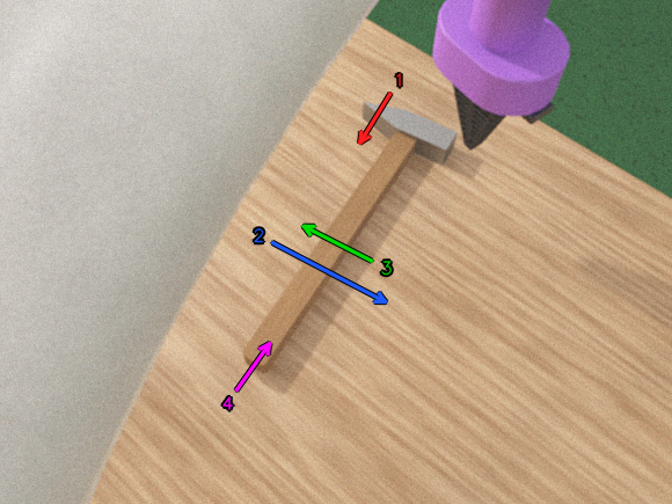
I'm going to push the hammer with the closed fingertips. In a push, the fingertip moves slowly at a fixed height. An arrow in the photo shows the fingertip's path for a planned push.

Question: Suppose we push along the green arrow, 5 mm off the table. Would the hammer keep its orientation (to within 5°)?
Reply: No.
